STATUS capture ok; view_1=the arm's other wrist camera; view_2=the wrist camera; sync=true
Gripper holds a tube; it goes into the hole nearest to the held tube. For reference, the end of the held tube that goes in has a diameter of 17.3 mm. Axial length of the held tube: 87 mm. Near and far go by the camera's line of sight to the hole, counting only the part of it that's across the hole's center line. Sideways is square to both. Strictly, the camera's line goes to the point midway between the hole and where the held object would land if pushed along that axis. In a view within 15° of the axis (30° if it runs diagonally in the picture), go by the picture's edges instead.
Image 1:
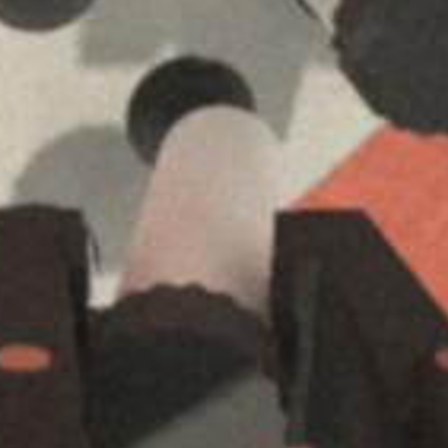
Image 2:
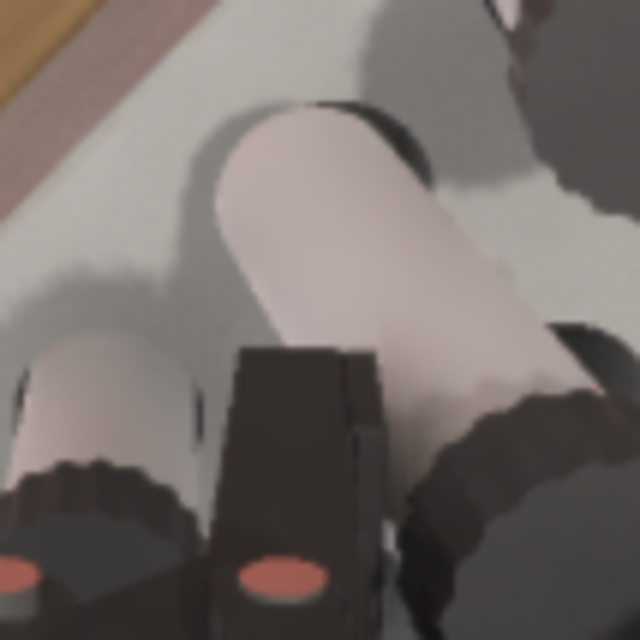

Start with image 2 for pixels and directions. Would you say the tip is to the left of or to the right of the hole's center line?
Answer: Left
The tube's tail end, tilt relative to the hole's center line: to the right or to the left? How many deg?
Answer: Right, 10 degrees
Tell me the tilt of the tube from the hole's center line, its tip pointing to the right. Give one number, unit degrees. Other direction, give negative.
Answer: -10
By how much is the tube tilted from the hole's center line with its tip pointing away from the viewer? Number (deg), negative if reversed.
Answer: -3
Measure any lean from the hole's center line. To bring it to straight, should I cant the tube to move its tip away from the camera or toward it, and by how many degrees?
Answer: Tip away from the camera, 3°
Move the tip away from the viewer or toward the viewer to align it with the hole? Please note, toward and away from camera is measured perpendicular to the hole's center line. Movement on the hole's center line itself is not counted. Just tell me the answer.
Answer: Away
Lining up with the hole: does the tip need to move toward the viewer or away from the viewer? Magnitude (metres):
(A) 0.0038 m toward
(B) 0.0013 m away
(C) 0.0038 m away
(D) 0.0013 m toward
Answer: C
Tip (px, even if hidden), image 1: x=220, y=163
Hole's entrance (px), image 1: x=190, y=118
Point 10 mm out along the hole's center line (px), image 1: x=198, y=138
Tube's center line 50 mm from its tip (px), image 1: x=196, y=289
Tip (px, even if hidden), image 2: x=306, y=195
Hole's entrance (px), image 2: x=335, y=197
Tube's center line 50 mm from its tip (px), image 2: x=450, y=395
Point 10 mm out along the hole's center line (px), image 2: x=340, y=228
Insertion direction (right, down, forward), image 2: [0.02, -0.37, 0.93]
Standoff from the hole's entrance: 0.0110 m
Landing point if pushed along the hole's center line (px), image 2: x=303, y=163
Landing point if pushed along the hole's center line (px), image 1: x=211, y=140
